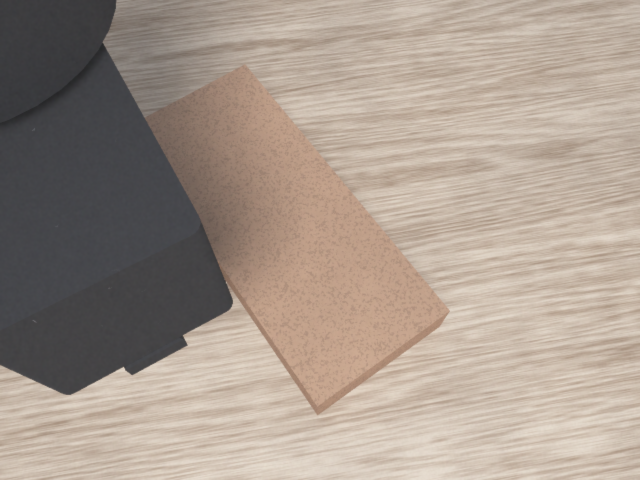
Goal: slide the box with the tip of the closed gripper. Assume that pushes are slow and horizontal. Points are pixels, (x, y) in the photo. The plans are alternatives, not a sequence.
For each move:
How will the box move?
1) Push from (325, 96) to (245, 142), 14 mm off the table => It slides, and turns counterclockwise by about 20° (seen from above).
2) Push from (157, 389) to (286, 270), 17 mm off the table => It slides, and turns counterclockwise by about 15° (seen from above).
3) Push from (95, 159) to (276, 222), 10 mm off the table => It slides, and turns clockwise by about 15° (seen from above).
